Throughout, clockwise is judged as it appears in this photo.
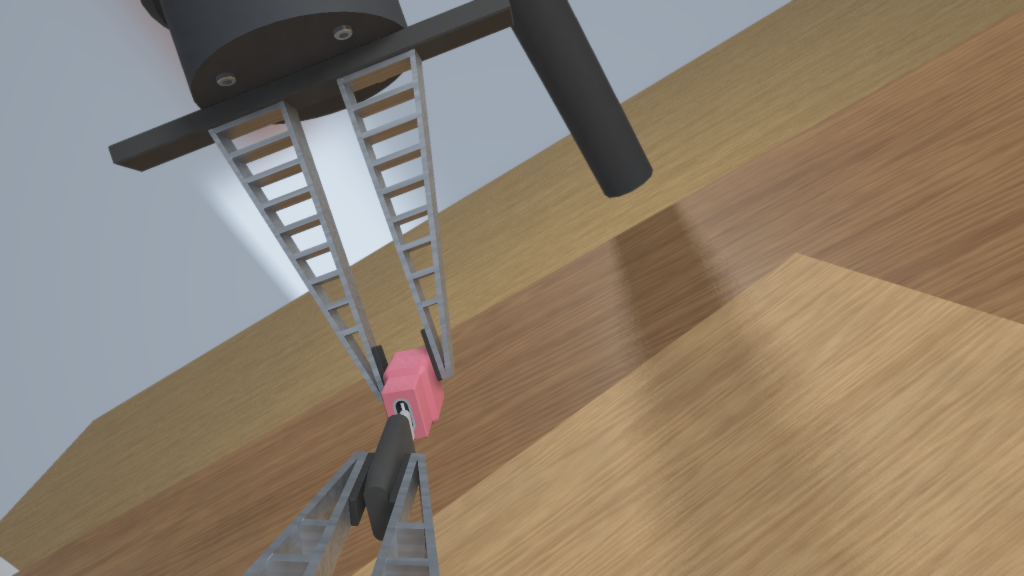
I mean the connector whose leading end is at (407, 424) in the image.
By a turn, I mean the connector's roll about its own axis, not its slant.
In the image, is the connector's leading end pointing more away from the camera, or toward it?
away

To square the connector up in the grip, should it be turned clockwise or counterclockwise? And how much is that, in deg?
9° clockwise

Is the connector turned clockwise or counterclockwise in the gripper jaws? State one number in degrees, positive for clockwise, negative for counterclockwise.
-9
